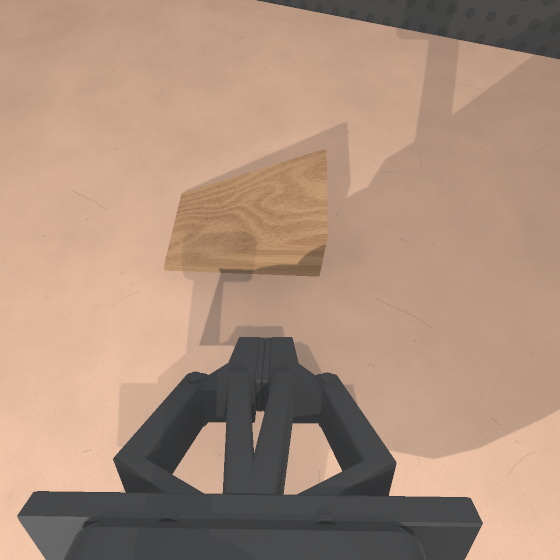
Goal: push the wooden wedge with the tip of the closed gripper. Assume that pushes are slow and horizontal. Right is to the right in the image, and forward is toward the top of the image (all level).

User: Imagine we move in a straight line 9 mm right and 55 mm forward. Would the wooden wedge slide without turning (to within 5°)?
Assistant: No

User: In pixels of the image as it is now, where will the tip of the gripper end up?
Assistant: (286, 241)

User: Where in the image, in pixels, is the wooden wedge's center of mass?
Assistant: (265, 220)
